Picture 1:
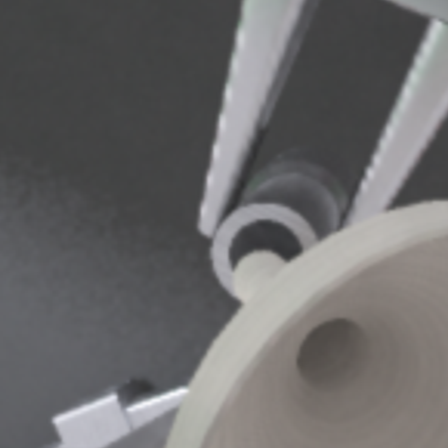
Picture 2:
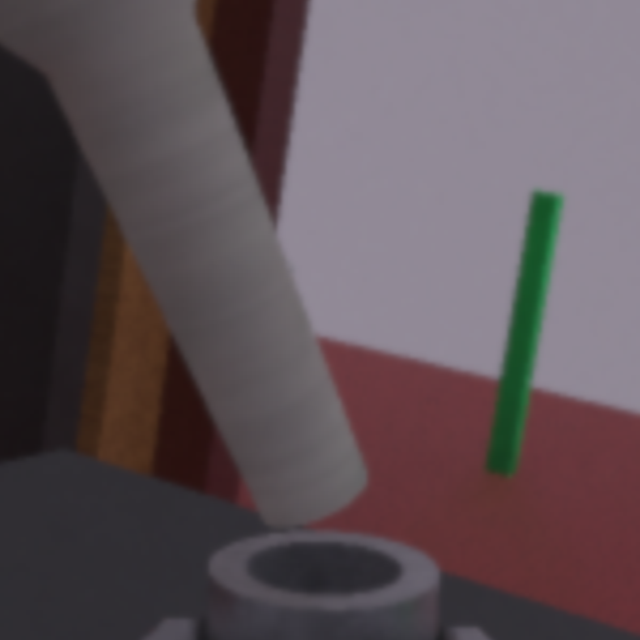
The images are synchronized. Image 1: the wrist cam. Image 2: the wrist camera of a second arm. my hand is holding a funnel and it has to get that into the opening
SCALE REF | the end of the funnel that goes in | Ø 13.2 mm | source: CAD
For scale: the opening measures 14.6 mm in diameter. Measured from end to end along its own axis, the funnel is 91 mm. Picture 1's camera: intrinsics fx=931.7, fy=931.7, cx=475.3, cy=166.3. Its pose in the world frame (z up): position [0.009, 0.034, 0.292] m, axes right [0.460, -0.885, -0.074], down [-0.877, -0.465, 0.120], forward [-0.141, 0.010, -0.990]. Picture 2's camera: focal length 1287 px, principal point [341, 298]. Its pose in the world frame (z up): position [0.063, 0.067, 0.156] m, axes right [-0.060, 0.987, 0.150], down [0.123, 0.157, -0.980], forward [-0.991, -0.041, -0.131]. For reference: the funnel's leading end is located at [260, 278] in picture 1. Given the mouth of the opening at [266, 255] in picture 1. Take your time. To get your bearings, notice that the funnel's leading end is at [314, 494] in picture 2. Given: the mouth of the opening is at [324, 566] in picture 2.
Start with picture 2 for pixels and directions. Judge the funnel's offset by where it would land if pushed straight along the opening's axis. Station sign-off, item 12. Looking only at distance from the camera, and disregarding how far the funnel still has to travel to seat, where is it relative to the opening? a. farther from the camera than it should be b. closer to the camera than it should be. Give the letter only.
a
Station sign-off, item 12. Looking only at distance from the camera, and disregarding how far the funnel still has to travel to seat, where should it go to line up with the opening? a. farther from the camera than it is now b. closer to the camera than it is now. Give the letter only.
b
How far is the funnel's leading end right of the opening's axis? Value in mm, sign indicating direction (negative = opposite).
-1.1
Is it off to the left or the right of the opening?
left
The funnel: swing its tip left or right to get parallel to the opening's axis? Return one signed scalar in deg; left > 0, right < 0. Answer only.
23
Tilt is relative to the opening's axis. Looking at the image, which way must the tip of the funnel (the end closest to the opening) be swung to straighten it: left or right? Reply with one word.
left
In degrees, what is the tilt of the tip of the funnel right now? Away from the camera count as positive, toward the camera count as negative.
+10°
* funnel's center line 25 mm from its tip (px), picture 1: [297, 317]
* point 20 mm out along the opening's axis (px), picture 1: [244, 285]
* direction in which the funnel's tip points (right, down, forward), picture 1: [-0.45, -0.16, 0.88]
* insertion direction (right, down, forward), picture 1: [-0.03, -0.17, 0.99]
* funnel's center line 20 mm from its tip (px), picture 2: [232, 303]
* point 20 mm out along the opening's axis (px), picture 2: [331, 351]
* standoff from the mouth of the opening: 6.0 mm
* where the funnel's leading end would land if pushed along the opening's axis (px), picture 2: [312, 557]
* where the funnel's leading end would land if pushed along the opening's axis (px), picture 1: [266, 269]
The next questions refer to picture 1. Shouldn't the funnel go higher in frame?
Yes
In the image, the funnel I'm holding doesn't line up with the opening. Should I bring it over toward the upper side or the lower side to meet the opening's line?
upper
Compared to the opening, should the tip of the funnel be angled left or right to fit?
Right.
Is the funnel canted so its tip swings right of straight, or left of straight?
Left
